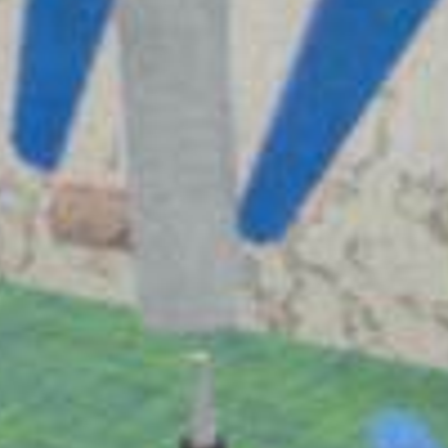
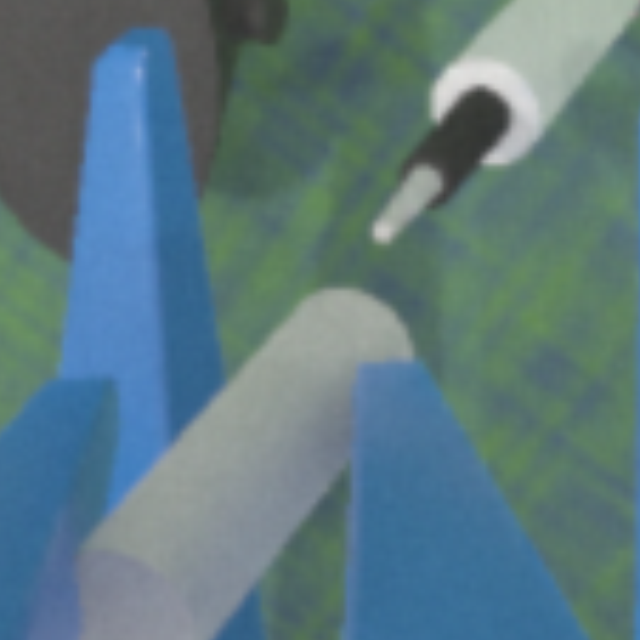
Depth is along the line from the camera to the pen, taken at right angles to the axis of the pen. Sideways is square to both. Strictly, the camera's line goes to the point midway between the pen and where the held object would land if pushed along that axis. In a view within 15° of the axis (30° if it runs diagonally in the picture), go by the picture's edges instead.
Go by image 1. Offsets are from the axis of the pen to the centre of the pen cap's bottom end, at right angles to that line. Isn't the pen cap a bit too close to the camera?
Yes
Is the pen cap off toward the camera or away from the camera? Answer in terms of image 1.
toward the camera
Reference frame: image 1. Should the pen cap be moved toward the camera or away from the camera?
away from the camera
